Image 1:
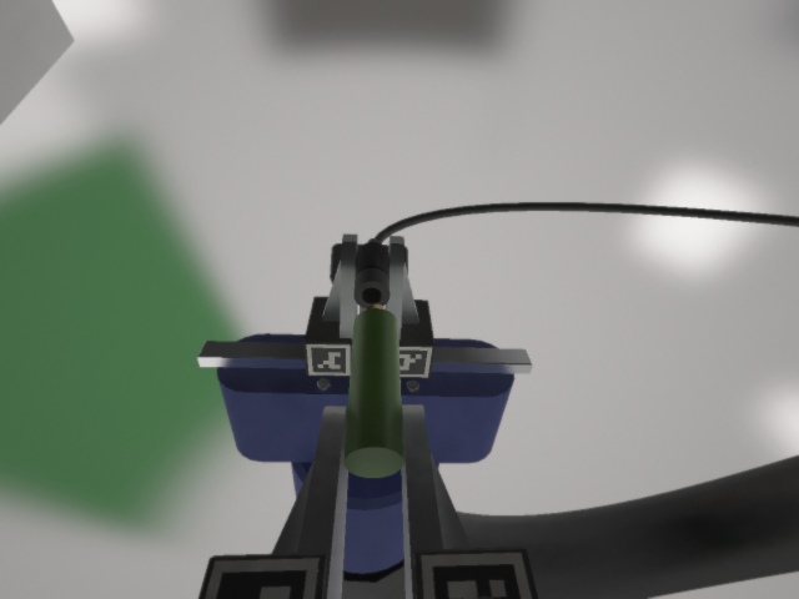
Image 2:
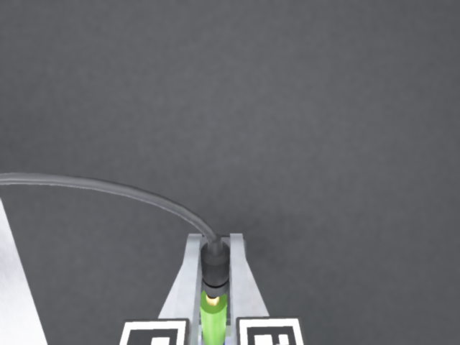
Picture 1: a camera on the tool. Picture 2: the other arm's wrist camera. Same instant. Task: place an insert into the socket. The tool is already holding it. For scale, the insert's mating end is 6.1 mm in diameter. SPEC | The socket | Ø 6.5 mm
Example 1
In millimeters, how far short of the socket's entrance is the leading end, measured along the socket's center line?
7.3 mm

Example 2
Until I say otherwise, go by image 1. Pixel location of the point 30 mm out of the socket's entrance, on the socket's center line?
(369, 371)

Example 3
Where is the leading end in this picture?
(376, 311)

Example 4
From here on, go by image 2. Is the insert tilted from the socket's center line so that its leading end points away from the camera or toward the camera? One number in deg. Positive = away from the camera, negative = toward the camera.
0

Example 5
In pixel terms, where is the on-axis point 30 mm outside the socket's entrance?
(216, 316)

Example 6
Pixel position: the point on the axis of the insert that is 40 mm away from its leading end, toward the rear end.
(214, 331)

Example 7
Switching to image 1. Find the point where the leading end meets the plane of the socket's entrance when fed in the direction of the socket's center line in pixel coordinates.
(376, 295)

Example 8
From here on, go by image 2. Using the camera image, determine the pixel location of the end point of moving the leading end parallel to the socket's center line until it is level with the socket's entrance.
(212, 283)

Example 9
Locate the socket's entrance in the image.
(215, 284)

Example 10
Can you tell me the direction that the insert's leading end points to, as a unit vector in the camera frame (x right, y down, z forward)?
[0.03, -0.81, -0.58]

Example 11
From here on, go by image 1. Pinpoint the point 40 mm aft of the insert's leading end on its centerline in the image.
(374, 432)

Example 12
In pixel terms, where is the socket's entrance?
(371, 295)

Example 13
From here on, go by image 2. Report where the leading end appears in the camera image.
(212, 292)
